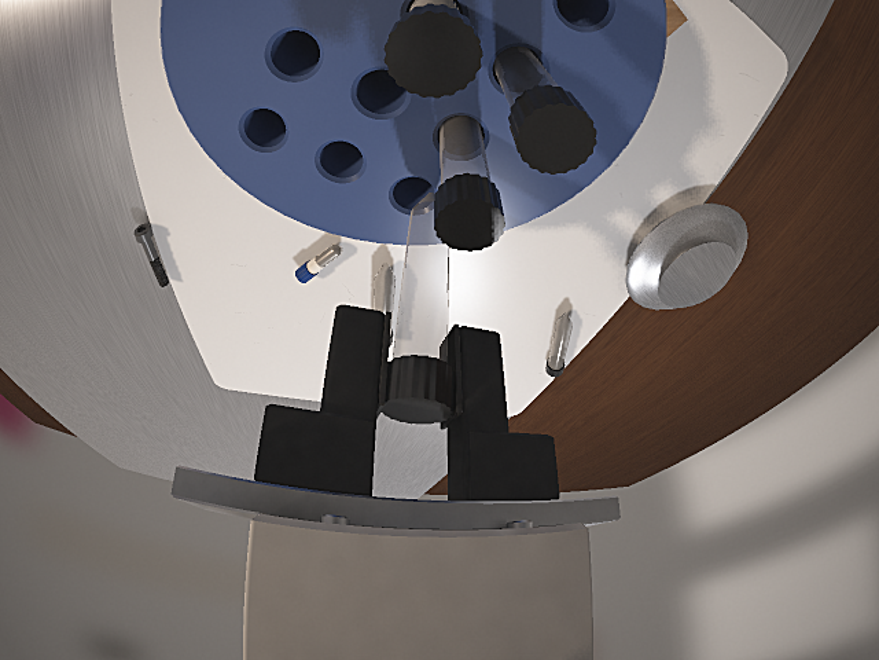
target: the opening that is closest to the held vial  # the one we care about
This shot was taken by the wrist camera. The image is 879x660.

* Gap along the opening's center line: 1.3 mm
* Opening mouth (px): (413, 196)
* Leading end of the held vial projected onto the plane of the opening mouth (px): (432, 193)
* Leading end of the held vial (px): (432, 195)
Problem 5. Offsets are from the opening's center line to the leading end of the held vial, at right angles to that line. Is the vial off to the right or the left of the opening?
It's off to the right.
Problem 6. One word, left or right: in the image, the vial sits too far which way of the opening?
right
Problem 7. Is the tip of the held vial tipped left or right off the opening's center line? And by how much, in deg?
Right, 2 degrees
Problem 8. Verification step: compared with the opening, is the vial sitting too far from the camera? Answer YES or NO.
NO
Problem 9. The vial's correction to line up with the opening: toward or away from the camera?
Away
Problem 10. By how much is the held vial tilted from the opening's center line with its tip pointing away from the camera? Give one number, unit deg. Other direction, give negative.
0
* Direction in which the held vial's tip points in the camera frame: [0.05, -0.84, 0.54]
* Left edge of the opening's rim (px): (392, 195)
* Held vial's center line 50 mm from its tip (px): (423, 309)
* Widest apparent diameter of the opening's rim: 42 px
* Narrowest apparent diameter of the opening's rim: 33 px
